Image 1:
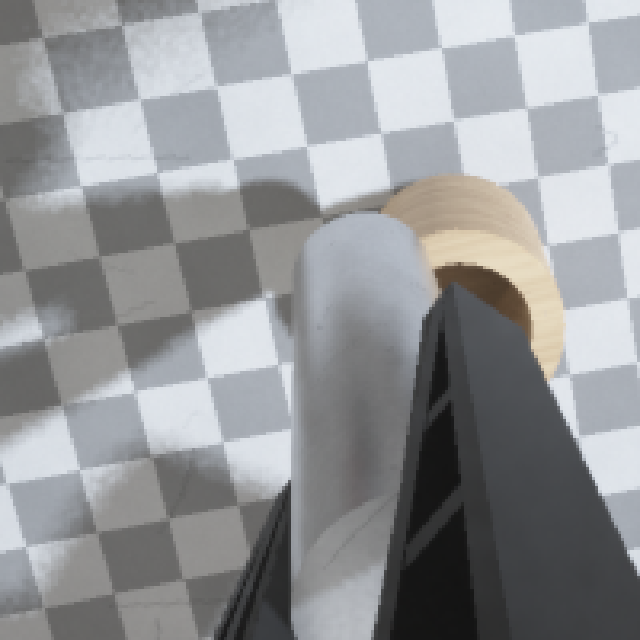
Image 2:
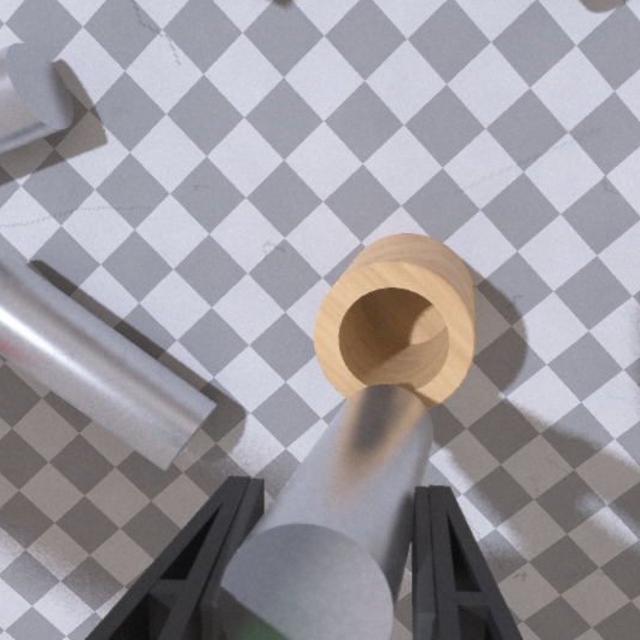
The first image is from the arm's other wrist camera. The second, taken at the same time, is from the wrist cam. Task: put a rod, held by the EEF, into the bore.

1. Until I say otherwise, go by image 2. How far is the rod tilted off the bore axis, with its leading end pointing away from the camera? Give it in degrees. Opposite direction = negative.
+8
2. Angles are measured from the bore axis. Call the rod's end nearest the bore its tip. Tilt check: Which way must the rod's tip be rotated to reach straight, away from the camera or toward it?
The tip must be rotated 8° toward the camera.
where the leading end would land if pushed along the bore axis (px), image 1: (364, 266)
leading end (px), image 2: (384, 432)
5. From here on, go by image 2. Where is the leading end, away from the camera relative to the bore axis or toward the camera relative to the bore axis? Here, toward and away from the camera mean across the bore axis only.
away
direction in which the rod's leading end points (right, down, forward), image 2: [0.09, -0.09, 0.99]
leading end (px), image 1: (362, 277)
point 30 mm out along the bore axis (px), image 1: (467, 431)
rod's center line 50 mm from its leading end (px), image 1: (396, 481)
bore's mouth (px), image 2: (393, 341)
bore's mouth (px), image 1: (459, 333)
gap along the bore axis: 4 mm
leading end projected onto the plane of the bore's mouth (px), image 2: (387, 423)
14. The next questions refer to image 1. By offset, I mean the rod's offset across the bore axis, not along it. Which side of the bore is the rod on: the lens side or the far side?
the lens side
